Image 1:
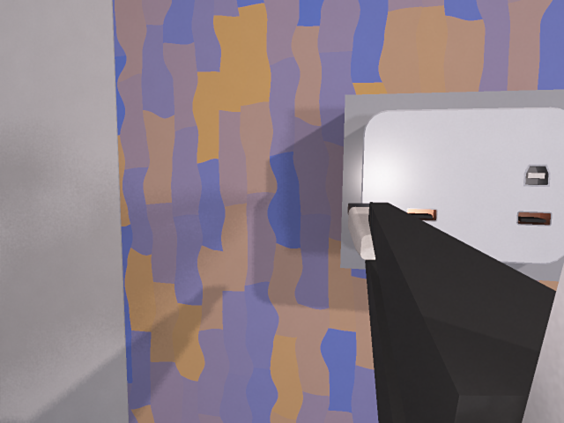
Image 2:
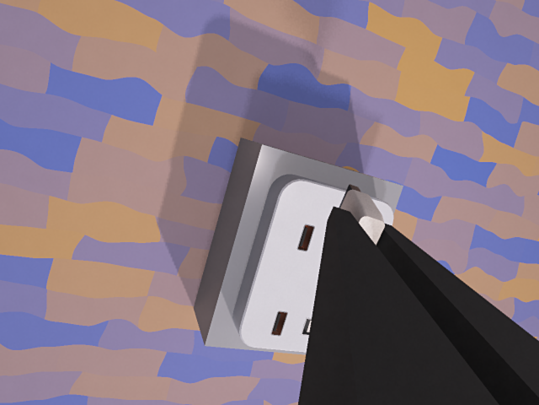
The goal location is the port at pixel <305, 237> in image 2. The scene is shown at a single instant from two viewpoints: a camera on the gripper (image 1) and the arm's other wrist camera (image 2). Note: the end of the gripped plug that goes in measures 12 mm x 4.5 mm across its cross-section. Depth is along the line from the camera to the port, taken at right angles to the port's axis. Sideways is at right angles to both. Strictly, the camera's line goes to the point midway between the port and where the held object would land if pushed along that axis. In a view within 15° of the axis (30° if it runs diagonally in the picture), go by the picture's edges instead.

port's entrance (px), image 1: (421, 214)
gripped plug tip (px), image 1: (362, 208)
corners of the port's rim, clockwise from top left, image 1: (407, 208), (436, 209), (436, 220), (407, 219)
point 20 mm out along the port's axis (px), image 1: (426, 218)
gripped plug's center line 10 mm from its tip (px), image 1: (366, 216)
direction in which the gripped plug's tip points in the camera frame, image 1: [0.01, -0.35, 0.93]
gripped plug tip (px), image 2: (348, 197)
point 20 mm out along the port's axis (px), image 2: (323, 251)
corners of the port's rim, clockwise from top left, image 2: (305, 224), (314, 226), (306, 250), (297, 249)
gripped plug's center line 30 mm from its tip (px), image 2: (362, 225)
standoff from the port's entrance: 19.8 mm
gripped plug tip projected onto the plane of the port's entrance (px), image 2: (328, 188)
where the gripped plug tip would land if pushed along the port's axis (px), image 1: (363, 205)
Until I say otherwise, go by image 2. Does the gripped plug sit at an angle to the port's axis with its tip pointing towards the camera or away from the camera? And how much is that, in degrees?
away, 12 degrees
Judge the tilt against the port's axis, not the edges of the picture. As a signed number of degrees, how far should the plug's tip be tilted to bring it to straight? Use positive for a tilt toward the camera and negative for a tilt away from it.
+12°
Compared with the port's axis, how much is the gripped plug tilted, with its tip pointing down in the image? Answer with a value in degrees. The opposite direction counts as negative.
-16
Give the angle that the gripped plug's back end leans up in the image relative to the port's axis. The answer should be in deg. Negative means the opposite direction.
-16
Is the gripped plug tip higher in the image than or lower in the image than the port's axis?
higher
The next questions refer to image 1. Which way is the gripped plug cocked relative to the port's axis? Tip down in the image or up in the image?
up
